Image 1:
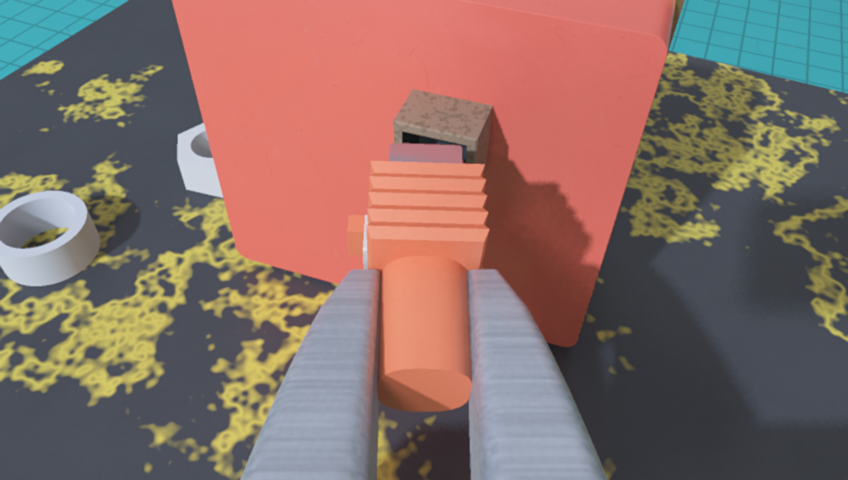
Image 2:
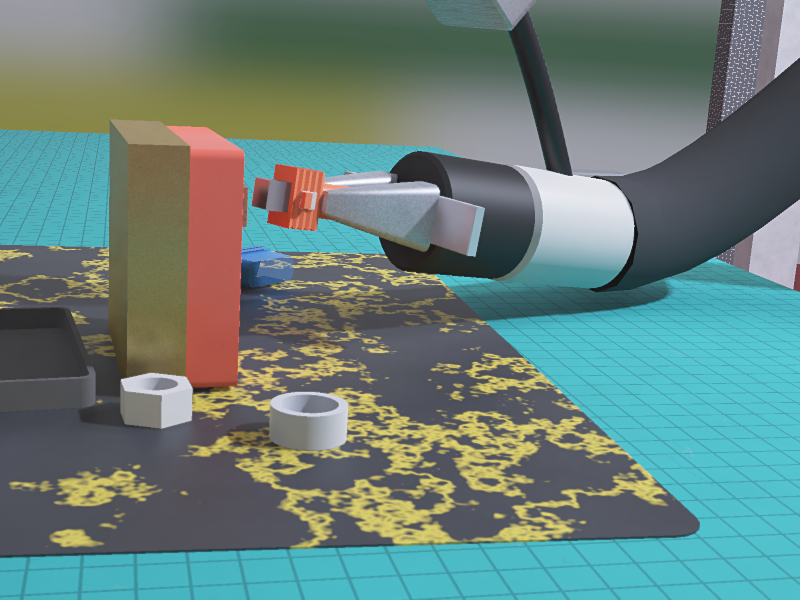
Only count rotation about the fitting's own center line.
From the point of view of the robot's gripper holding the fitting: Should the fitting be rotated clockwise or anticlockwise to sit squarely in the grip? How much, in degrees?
Anticlockwise, 3 degrees

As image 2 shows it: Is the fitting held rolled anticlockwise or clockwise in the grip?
Anticlockwise

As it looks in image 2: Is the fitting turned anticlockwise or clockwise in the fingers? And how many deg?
Anticlockwise, 3 degrees
